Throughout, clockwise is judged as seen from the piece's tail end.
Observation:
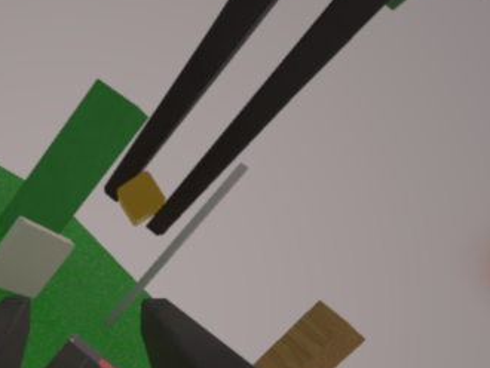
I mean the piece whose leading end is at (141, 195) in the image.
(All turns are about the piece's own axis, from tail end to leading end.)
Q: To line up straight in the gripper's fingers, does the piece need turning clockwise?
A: Yes
